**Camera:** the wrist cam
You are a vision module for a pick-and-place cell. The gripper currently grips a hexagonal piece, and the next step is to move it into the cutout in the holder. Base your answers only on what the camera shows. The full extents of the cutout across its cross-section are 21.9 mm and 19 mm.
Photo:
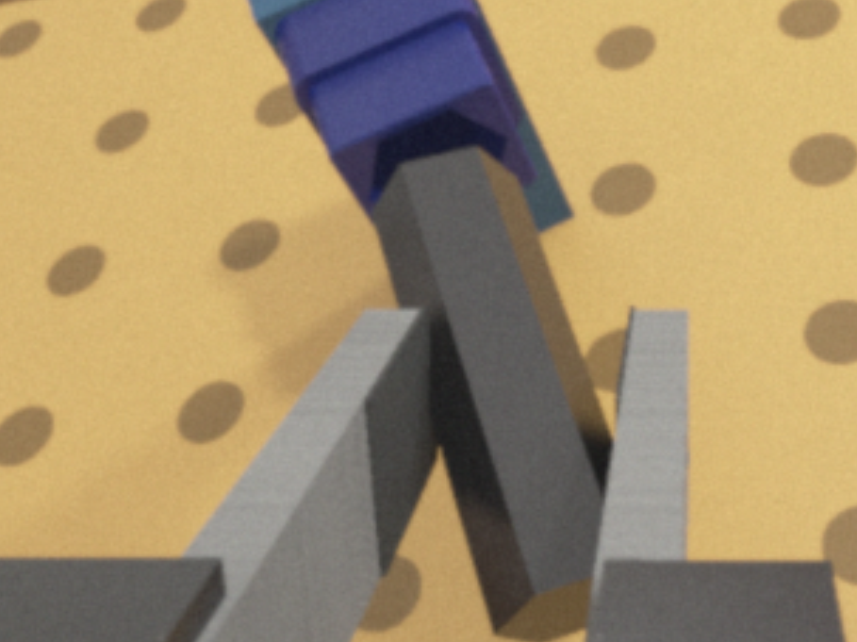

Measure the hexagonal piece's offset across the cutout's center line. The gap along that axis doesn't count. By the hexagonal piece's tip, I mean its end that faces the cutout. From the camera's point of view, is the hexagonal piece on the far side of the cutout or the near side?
The near side

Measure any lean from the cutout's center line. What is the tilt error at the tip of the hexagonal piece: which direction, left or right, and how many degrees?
Right, 3°

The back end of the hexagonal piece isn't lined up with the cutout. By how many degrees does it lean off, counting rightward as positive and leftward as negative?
-3°

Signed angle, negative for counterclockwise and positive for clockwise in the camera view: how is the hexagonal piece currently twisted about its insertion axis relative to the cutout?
14°

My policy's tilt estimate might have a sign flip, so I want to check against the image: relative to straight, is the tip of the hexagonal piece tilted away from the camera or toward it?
The tip is tilted toward the camera.

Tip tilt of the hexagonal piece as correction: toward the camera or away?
As correction, the tip should be tilted 8° away from the camera.

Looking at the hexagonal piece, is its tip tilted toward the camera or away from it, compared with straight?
toward
